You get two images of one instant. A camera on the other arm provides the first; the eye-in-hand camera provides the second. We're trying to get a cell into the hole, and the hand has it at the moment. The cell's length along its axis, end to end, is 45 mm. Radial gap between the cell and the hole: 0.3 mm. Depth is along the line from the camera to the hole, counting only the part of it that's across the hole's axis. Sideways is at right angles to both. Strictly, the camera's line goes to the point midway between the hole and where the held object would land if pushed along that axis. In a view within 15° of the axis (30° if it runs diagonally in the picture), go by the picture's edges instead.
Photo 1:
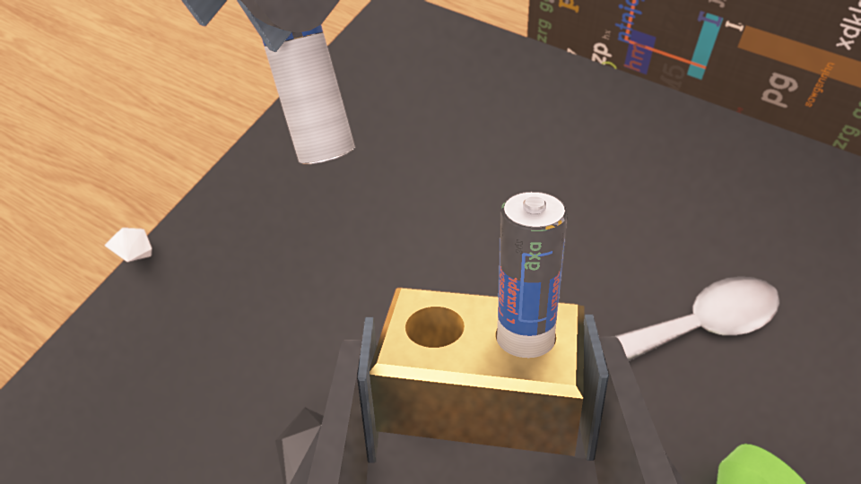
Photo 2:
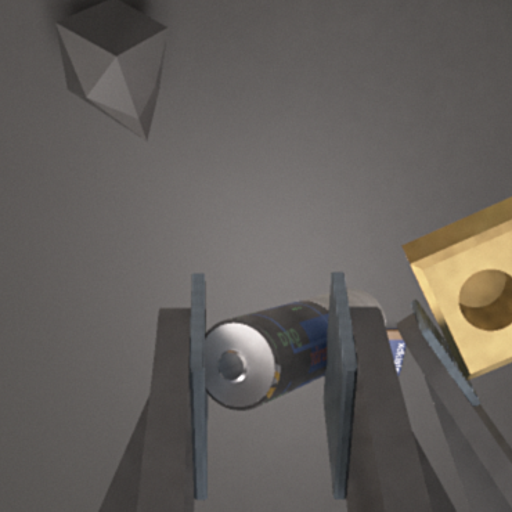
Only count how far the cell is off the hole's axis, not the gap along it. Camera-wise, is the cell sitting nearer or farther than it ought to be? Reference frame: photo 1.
farther
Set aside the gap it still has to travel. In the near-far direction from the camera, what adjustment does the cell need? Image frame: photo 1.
Move it nearer the camera.
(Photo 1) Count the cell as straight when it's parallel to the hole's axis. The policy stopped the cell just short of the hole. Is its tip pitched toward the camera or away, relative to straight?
Its tip is pitched toward the camera.
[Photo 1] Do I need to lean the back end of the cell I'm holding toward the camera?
Yes.
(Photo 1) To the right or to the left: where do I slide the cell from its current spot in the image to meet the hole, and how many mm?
To the right, 16.6 mm
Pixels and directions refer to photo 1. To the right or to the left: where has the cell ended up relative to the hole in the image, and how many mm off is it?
To the left, 16.6 mm
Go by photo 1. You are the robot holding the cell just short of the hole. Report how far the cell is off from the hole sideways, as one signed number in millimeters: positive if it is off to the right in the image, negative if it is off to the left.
-16.6 mm
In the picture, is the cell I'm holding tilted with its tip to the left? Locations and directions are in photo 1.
No
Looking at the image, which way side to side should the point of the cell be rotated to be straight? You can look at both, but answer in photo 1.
Left
